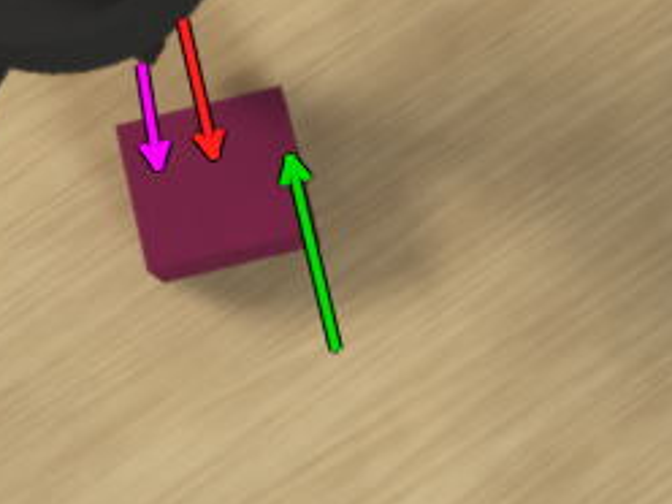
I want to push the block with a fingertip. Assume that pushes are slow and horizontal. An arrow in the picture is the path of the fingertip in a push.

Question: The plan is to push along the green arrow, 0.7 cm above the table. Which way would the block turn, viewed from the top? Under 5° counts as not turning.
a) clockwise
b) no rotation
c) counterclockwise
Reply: c

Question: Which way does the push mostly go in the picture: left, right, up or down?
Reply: up
